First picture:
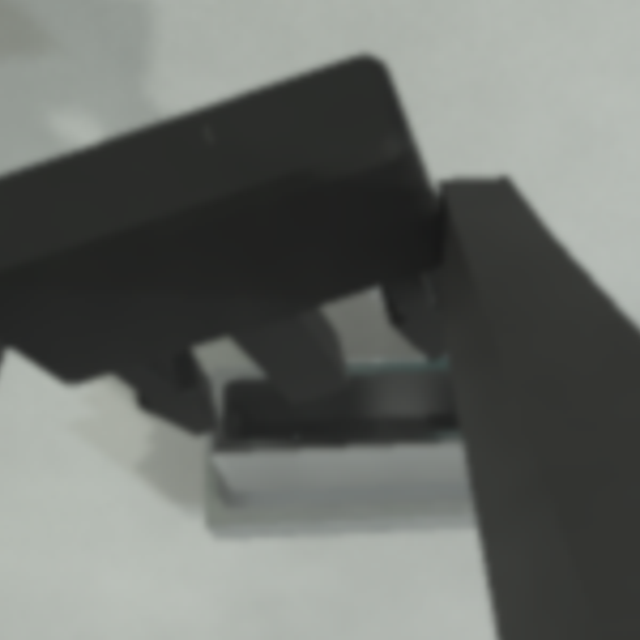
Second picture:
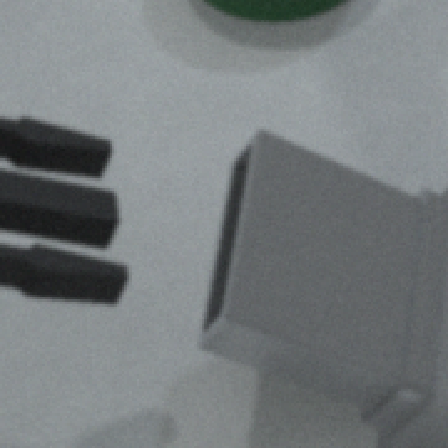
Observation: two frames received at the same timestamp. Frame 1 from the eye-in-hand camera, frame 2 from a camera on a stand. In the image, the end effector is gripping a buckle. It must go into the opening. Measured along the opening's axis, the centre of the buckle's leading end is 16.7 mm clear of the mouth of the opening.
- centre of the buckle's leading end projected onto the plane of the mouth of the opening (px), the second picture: (222, 263)
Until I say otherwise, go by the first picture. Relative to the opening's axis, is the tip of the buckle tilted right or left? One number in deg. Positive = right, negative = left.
11
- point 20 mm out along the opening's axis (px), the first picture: (366, 363)
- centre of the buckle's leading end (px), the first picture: (316, 369)
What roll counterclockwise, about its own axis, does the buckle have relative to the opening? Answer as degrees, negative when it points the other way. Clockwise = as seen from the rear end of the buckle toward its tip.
13
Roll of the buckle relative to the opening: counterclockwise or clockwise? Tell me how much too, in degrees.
13° counterclockwise
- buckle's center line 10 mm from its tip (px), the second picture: (42, 207)
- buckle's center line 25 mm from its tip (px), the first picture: (252, 291)
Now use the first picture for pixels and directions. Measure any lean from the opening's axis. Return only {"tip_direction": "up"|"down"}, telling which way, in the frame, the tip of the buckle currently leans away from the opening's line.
{"tip_direction": "down"}
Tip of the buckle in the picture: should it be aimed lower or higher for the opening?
higher
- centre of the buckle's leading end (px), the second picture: (113, 221)
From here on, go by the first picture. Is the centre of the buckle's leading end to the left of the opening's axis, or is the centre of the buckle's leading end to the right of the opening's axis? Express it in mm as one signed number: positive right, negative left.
-5.2
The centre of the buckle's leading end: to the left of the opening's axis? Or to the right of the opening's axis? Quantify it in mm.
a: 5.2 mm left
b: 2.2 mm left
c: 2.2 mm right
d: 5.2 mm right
a
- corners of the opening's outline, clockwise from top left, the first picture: (221, 379), (505, 366), (511, 428), (222, 441)
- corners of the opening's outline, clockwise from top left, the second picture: (254, 139), (222, 313), (201, 335), (234, 163)
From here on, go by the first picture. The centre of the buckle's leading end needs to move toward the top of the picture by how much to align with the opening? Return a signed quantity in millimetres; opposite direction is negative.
-0.2
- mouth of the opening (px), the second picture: (228, 235)
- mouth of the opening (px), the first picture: (365, 403)
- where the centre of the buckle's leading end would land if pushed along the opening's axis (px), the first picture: (320, 402)
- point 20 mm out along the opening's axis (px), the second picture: (99, 183)
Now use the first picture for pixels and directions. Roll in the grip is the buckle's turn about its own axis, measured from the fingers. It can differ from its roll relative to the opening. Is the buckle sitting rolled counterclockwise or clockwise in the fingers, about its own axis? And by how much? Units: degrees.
12° counterclockwise
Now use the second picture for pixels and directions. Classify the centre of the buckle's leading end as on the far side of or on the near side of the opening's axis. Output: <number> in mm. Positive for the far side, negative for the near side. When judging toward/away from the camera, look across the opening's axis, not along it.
-2.8
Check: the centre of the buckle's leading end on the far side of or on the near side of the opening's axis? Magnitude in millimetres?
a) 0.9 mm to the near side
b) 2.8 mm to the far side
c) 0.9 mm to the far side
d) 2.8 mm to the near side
d
